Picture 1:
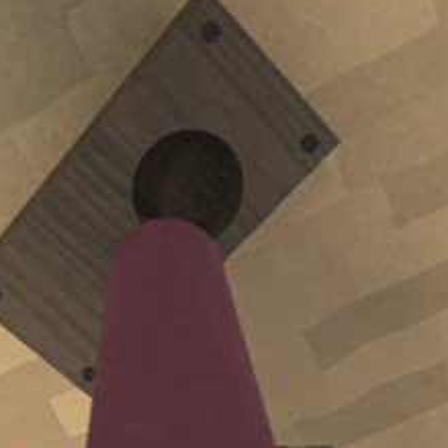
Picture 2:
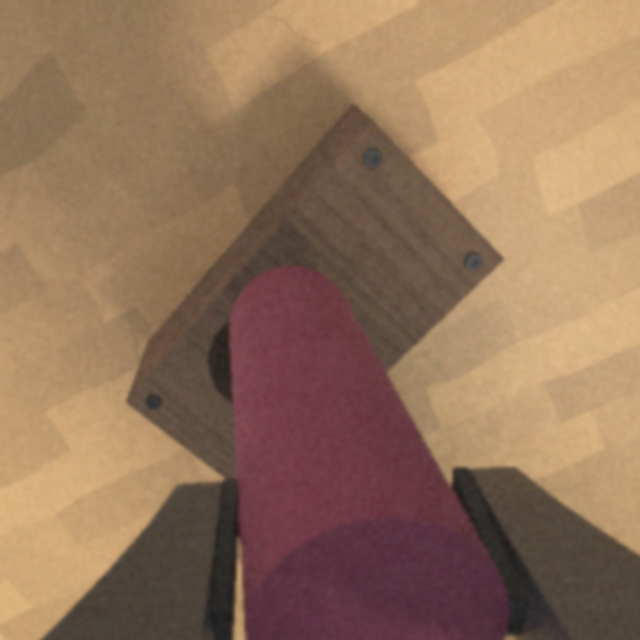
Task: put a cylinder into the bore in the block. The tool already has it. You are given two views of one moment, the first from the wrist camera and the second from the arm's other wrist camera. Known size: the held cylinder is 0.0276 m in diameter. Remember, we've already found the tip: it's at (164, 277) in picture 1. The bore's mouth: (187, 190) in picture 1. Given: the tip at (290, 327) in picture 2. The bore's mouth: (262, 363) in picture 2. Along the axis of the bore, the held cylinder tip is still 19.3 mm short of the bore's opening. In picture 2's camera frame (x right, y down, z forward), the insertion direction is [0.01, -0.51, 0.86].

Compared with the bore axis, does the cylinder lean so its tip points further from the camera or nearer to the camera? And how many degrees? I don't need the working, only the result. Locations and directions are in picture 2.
2° further
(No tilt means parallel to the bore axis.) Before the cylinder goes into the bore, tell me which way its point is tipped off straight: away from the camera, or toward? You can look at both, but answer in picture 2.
Away
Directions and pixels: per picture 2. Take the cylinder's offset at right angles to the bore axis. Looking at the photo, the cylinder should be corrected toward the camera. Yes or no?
No
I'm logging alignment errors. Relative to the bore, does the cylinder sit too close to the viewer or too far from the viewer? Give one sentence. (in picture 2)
It sits too close to the viewer.
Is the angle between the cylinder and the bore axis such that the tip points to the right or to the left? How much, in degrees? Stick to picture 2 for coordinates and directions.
3° left
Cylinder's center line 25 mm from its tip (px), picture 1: (167, 316)
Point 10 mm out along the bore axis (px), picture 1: (192, 198)
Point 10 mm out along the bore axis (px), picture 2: (261, 378)
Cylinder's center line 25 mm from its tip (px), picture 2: (300, 363)
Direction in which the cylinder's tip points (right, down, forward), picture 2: [-0.04, -0.48, 0.88]
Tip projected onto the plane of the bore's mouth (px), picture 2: (288, 301)
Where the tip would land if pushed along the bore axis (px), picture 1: (159, 256)
